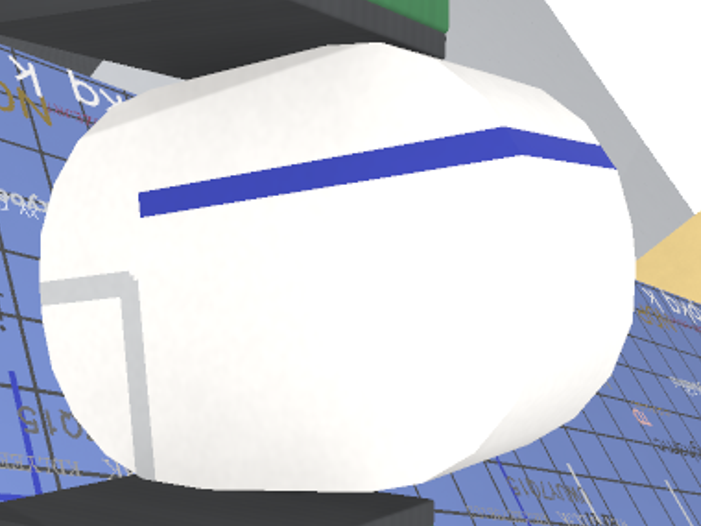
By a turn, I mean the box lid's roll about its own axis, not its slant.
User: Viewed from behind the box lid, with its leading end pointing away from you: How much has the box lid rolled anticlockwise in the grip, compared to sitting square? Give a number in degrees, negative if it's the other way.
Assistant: 7
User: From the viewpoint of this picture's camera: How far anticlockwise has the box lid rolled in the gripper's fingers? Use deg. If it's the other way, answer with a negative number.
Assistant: 7
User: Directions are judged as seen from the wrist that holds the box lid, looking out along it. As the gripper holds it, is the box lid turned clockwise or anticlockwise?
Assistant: anticlockwise
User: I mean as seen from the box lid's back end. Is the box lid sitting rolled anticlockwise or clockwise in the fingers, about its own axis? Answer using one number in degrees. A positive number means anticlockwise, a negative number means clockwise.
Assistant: 7
